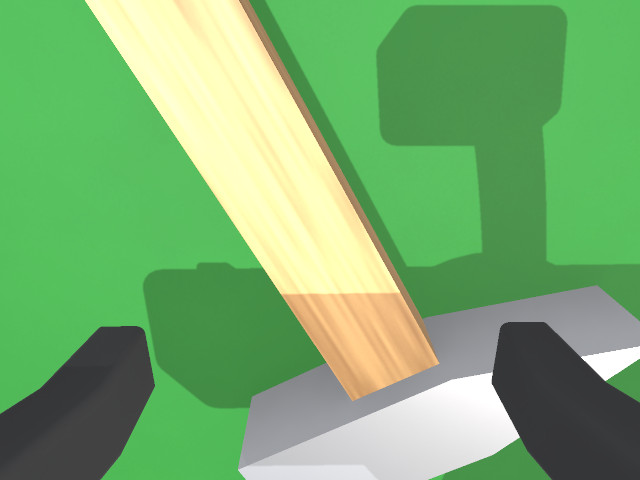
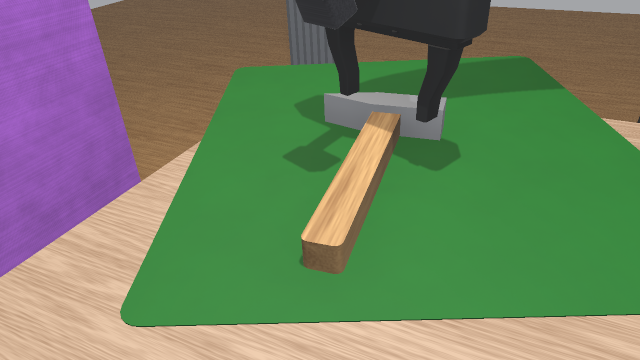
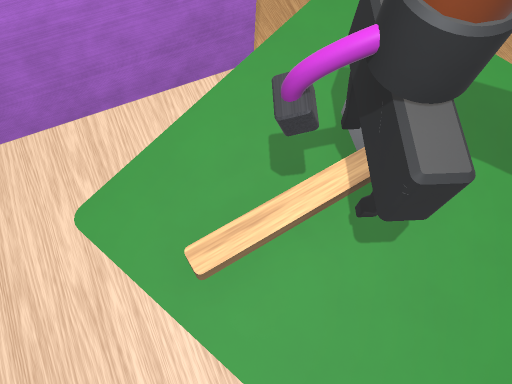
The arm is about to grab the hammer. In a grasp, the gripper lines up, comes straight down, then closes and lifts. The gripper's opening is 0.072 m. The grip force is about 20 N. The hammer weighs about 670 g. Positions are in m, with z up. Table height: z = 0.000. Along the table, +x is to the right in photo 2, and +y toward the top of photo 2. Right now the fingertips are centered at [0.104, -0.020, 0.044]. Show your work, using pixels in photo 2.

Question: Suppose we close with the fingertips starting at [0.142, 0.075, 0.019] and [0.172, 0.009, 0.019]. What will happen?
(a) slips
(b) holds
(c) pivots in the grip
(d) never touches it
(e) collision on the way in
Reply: Open fingertips: [411, 89] and [456, 114]
Their height above the table: 0.019 m
Way in: clear.
The fingers overlap it by 0.011 m from their tips.
They meet a corner or a slope.
That's too steep for friction to hold.
Answer: a
